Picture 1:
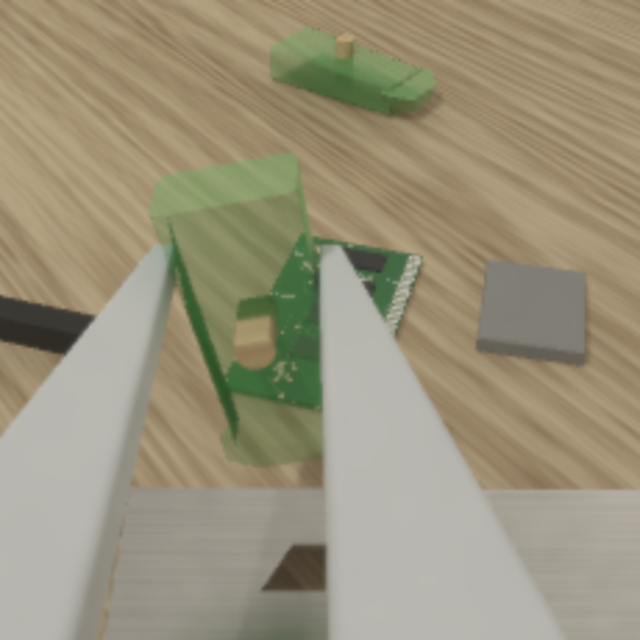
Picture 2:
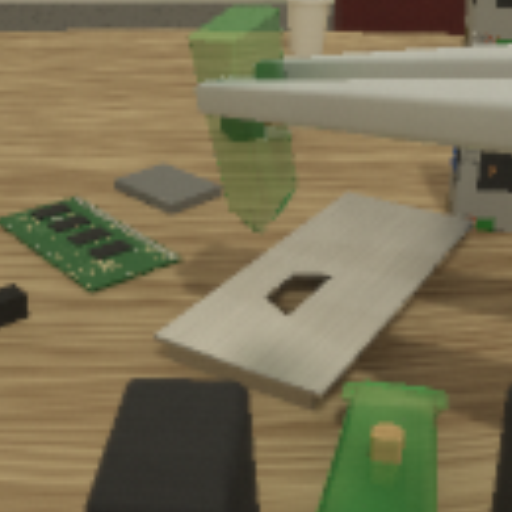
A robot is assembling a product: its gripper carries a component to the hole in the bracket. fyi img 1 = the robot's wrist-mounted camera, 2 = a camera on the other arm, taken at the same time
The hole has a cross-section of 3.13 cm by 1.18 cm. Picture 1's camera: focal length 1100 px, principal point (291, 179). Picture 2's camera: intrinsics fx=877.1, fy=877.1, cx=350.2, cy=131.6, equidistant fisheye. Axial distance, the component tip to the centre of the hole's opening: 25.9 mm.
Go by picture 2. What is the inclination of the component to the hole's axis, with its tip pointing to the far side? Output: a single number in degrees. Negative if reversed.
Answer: 9

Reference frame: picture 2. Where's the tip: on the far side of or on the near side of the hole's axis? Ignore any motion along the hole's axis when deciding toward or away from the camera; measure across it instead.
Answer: Near side

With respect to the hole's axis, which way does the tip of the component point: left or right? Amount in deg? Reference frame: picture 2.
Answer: 9° right

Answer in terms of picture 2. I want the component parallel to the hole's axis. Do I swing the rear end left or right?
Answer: Right
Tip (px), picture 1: (298, 453)
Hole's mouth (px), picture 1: (337, 567)
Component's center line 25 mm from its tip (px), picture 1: (271, 353)
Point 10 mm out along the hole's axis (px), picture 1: (337, 534)
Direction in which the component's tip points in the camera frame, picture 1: [0.21, 0.86, 0.46]
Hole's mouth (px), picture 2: (295, 290)
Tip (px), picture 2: (266, 218)
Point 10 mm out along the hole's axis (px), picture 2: (296, 261)
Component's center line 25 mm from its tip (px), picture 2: (253, 144)
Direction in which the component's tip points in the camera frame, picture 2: [0.09, 0.88, 0.46]
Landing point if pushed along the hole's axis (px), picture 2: (264, 294)
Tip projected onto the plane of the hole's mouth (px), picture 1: (298, 541)
